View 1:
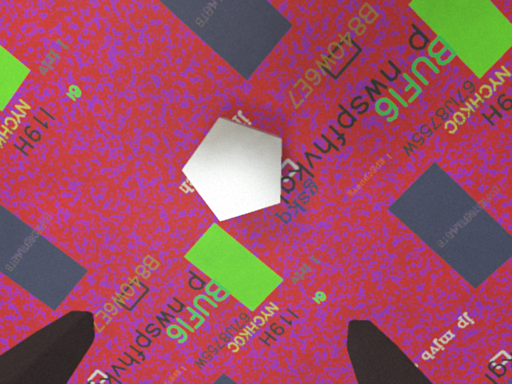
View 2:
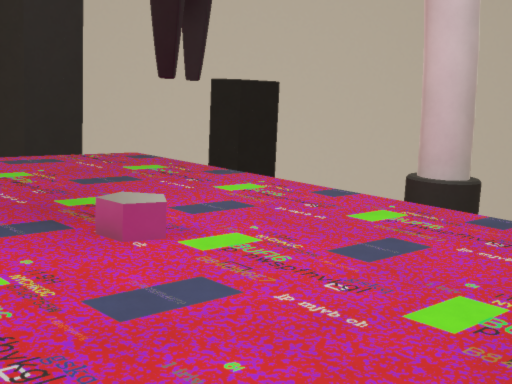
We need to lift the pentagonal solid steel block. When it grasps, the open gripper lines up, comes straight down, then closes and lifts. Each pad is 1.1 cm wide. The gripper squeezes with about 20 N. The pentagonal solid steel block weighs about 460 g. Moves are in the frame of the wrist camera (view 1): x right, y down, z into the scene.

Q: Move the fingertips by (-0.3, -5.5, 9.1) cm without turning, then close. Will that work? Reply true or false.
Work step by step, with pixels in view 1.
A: Open fingertips: (164, 165) and (299, 169)
Their height above the table: 2.0 cm
Way in: clear.
The fingers overlap it by 0.9 cm from their tips.
Width at the pads: 5.2 cm
Once gripped, the pads press on it head-on.
Weight: about 460 g
Center of mass: (238, 167), 0.2 cm horizontally from the middle of where it's gripped
The pads can hold that.
Answer: true

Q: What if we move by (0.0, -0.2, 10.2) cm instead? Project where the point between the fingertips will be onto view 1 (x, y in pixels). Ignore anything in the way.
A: (238, 258)

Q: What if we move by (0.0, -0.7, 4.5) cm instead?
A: (231, 272)

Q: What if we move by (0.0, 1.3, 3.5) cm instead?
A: (229, 327)

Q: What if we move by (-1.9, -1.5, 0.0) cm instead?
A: (158, 278)

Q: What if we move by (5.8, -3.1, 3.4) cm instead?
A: (374, 218)

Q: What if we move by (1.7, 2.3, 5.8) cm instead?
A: (269, 328)
